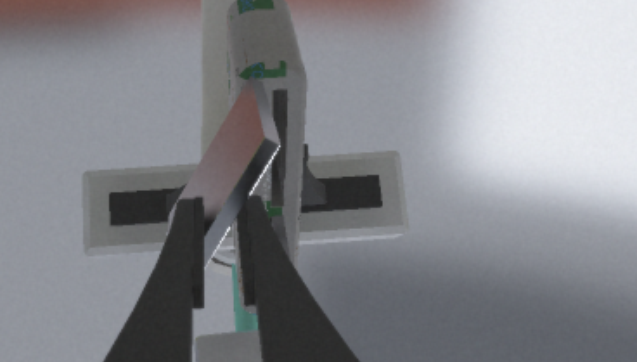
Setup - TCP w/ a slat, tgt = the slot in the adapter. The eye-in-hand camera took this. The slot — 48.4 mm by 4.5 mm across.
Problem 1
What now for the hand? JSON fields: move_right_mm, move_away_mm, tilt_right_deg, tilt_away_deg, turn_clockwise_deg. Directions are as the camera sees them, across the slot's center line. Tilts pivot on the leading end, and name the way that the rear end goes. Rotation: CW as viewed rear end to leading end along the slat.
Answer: {"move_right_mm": 18.7, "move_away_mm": 11.9, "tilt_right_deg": -1, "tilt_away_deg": 23, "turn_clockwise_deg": -32}

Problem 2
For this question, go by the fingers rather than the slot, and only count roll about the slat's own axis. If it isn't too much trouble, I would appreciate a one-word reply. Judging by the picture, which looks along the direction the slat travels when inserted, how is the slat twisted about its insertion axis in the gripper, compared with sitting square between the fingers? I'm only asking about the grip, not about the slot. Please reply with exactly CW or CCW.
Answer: CW

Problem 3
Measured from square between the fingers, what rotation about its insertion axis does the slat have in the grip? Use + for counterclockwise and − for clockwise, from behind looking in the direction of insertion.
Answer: -32°
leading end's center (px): (215, 149)
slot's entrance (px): (278, 151)
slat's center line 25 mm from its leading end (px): (216, 181)
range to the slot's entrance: 24.3 cm
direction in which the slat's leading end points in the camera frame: [-0.04, -0.28, 0.96]
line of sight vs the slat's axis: 19°
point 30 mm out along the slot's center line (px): (291, 224)
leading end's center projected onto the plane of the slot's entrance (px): (213, 131)
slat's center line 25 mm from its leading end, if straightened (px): (220, 213)
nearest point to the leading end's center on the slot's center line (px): (282, 170)
